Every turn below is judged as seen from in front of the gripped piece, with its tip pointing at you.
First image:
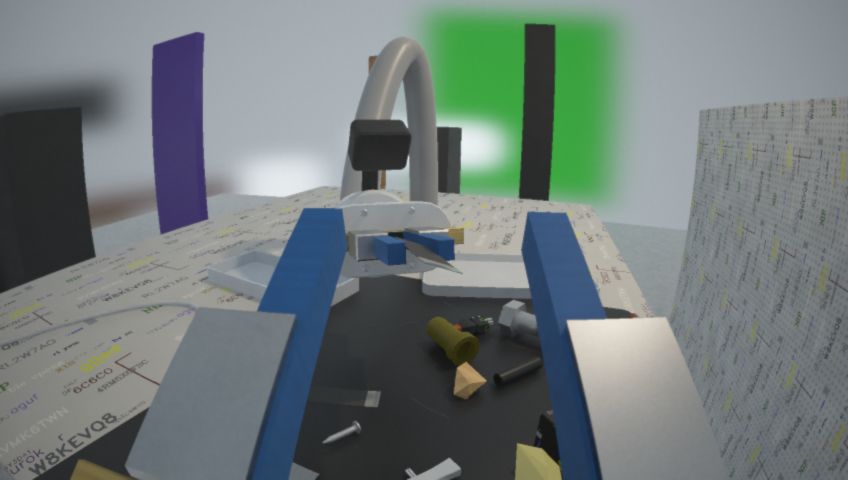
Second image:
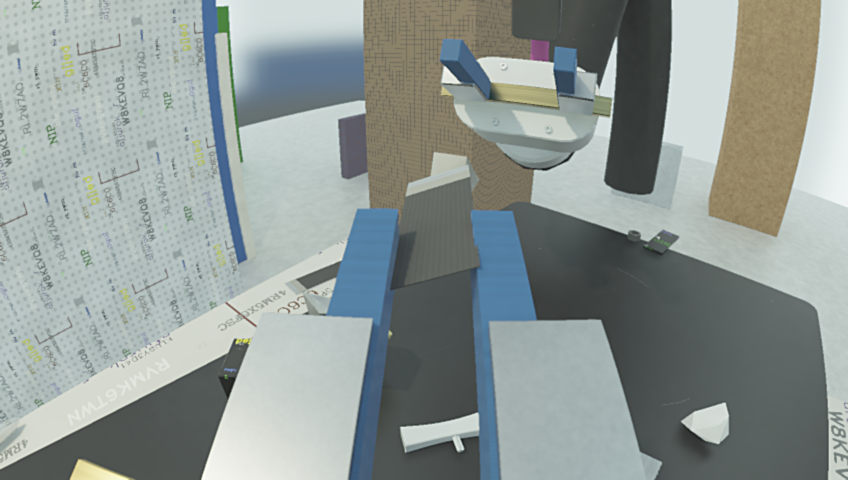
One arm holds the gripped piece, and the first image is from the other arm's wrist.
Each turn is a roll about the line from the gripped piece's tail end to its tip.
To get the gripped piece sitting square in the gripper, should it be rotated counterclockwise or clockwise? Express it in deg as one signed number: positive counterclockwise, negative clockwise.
+19.9
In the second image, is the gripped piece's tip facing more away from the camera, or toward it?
Away
